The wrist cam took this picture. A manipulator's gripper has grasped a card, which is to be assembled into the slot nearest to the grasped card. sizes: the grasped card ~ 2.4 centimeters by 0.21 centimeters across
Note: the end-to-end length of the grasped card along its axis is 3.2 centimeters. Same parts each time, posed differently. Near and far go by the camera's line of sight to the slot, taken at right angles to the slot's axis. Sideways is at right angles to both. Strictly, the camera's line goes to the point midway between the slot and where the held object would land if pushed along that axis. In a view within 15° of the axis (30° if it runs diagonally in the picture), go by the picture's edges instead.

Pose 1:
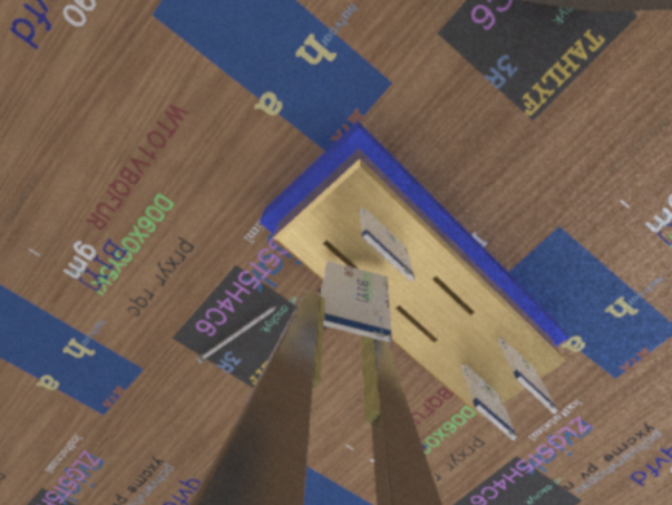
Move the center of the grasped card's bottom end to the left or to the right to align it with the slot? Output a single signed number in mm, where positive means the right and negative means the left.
-3.7

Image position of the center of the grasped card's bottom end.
(356, 270)

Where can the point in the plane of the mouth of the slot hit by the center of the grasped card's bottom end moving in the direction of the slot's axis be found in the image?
(356, 265)

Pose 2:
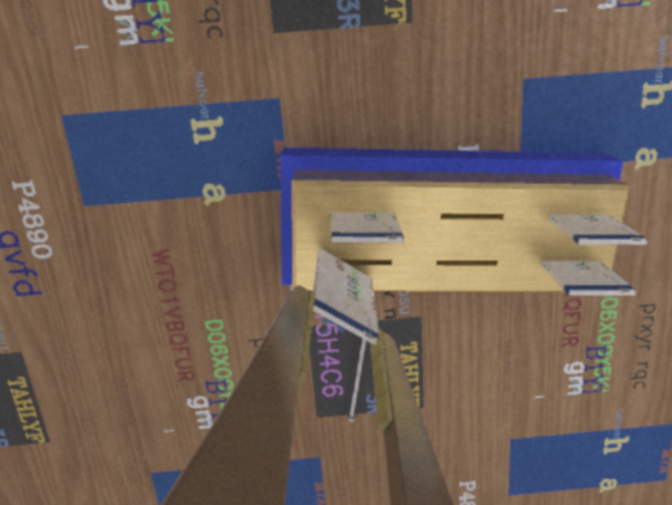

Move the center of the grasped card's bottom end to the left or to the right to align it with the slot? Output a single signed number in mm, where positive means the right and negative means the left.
6.2

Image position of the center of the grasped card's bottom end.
(345, 265)

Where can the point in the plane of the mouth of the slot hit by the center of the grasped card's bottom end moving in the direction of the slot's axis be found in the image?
(344, 263)

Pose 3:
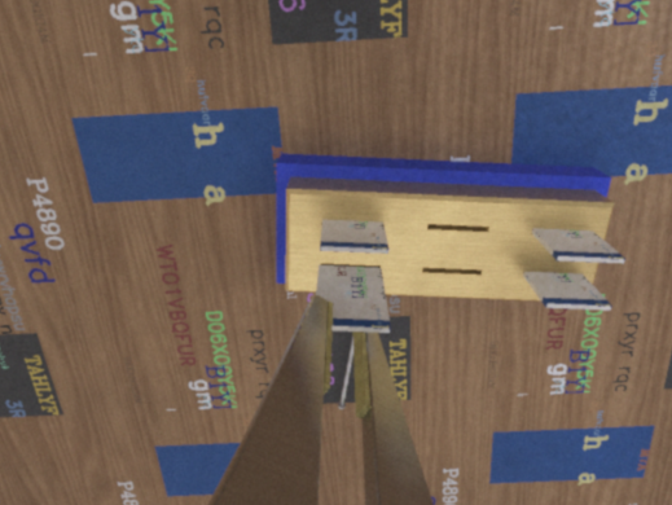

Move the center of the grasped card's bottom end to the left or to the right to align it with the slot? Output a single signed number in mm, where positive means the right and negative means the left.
0.2

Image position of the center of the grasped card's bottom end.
(350, 268)

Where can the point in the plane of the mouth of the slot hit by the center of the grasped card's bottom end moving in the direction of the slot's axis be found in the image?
(349, 256)

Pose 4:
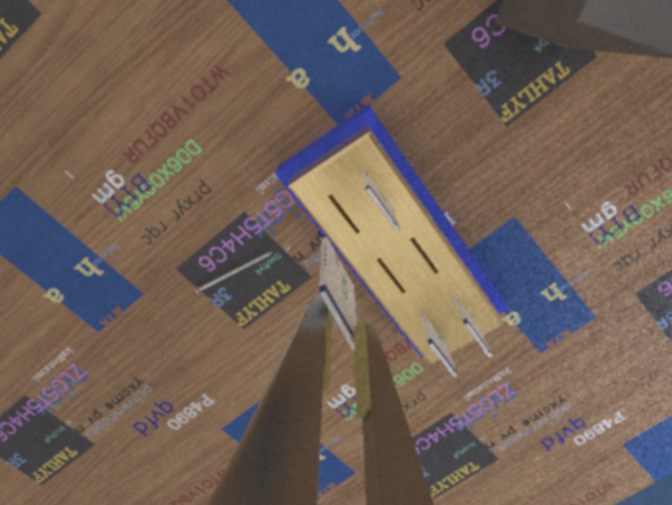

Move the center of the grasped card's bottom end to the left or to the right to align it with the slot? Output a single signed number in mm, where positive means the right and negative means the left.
3.2

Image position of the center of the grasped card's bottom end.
(338, 262)

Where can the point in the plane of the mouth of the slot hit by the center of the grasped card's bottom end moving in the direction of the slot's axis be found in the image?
(337, 215)

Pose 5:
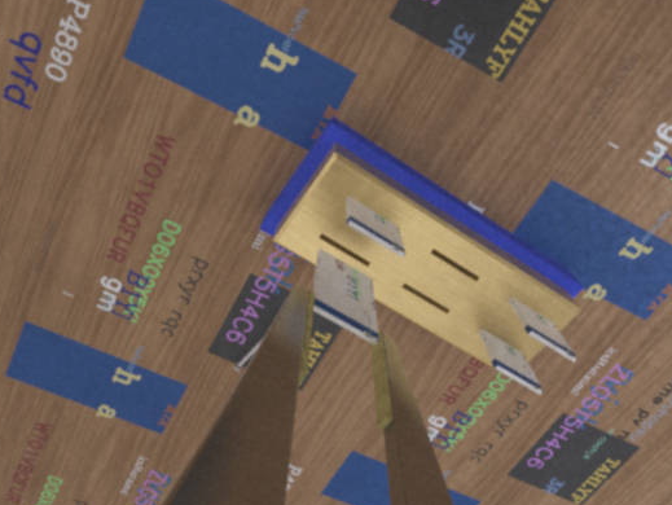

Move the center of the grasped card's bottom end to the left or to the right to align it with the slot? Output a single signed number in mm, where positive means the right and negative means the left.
0.0

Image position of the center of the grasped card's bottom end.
(345, 265)

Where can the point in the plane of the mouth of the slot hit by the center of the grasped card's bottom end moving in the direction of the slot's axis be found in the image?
(344, 250)

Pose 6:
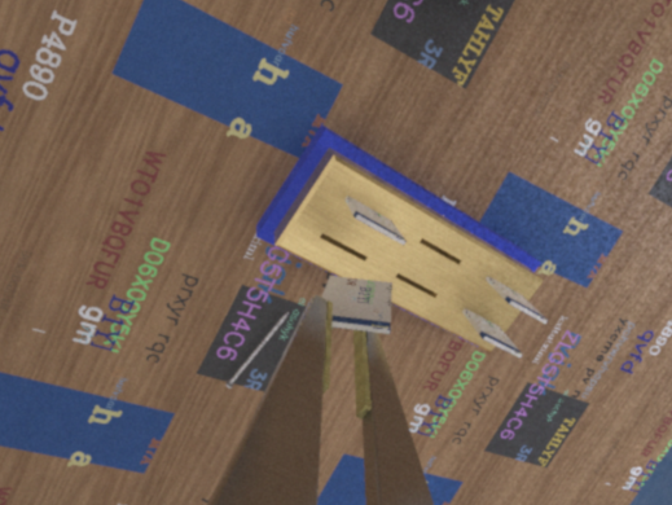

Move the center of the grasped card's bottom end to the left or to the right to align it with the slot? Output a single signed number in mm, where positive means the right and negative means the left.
-1.1

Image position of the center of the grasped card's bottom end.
(360, 281)

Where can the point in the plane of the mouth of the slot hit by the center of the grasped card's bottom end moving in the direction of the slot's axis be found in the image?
(348, 252)

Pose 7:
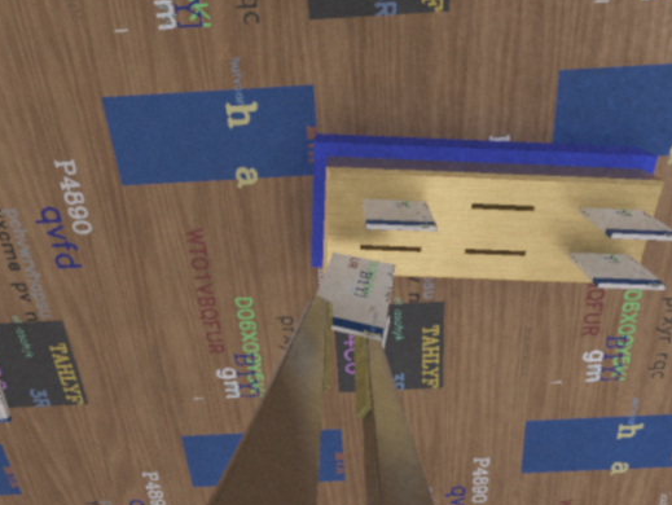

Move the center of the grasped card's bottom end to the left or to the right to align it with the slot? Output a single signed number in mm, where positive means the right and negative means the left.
10.9

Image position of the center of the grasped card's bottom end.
(363, 260)

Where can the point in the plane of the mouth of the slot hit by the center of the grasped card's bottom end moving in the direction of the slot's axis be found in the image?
(362, 248)

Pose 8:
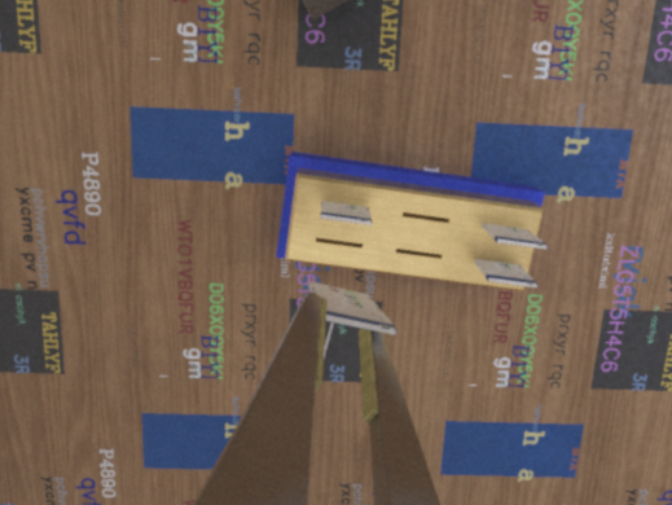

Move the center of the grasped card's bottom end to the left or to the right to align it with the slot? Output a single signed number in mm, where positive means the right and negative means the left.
0.8

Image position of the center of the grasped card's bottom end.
(338, 290)

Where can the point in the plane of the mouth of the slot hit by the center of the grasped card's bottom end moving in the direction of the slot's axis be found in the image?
(337, 237)
